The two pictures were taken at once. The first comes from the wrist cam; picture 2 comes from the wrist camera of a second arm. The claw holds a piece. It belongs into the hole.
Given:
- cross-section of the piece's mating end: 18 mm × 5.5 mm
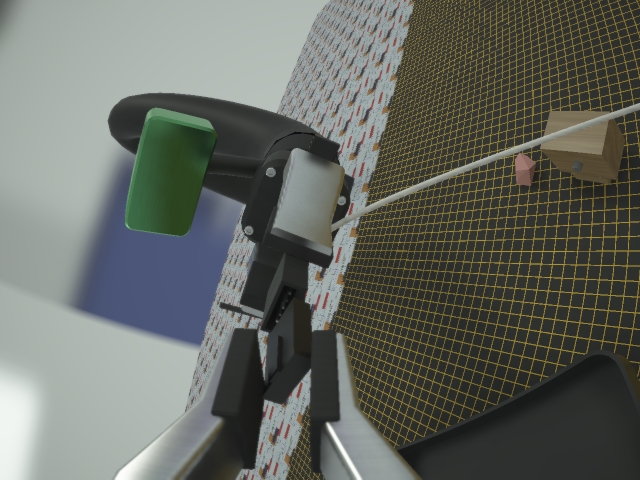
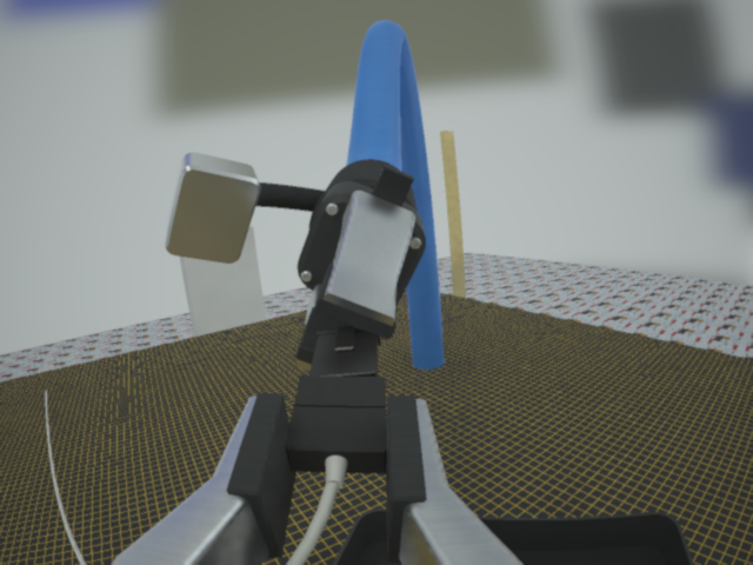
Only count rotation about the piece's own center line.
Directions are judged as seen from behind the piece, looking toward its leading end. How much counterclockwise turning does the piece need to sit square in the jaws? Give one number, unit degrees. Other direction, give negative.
29
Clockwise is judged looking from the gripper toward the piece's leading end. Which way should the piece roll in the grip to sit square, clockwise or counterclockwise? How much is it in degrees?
Counterclockwise, 29°
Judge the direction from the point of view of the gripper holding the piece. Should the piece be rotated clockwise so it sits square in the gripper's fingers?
No
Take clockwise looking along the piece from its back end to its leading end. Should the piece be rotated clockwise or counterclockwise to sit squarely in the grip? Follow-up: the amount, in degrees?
Counterclockwise, 29°
